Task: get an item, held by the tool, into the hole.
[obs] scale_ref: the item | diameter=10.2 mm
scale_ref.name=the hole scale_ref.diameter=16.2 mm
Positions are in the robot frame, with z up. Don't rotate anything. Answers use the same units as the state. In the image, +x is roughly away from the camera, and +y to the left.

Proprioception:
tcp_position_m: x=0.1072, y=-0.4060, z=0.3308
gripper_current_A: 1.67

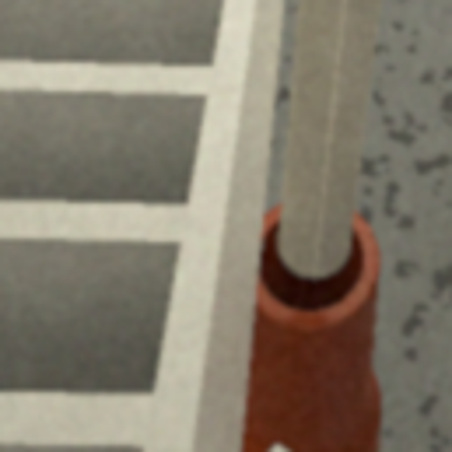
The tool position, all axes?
x=0.1072, y=-0.4060, z=0.3308
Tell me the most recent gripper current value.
1.67 A
